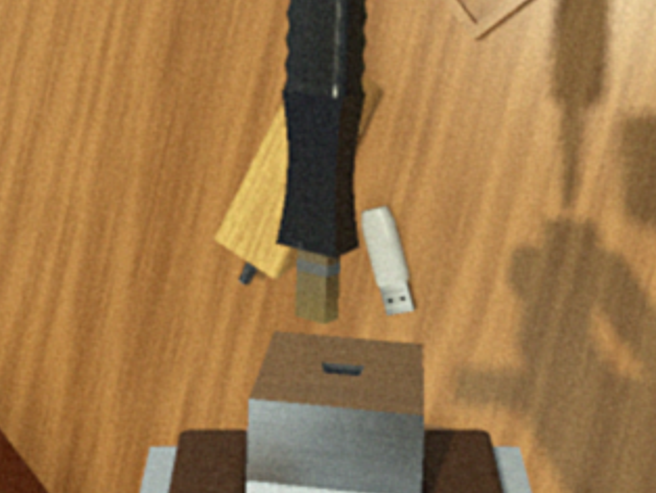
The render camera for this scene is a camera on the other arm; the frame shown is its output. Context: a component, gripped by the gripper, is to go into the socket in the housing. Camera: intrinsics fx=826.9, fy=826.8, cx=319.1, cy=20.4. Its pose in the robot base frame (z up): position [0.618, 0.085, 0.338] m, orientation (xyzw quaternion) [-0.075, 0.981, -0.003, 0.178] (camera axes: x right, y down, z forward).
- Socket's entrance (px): (342, 369)
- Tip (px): (314, 317)
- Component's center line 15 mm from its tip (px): (320, 165)
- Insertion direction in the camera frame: [-0.03, 1.00, 0.09]
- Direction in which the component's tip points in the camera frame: [-0.04, 1.00, 0.04]
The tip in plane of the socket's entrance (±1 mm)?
No
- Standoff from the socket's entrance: 6.5 mm
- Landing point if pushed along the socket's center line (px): (312, 381)
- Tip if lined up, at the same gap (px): (344, 307)
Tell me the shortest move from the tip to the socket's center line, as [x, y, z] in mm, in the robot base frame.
[-1.9, -0.5, -3.4]
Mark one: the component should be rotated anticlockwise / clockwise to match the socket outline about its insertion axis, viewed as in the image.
anticlockwise
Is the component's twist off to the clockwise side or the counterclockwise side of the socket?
clockwise
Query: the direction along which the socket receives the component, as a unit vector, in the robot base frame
[-0.08, 0.99, -0.10]
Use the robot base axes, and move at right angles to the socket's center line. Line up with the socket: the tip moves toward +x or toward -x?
-x
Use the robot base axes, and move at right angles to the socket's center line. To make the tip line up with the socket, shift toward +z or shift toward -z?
-z
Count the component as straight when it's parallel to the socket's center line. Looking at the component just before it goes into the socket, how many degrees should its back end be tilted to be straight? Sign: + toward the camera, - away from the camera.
+3°
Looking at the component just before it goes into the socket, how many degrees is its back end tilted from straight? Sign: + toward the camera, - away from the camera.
-3°
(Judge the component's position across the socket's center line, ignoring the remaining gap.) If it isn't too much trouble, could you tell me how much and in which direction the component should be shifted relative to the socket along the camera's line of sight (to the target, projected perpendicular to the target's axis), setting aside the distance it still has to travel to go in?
2.6 mm away from the camera
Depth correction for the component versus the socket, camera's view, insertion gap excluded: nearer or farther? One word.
farther
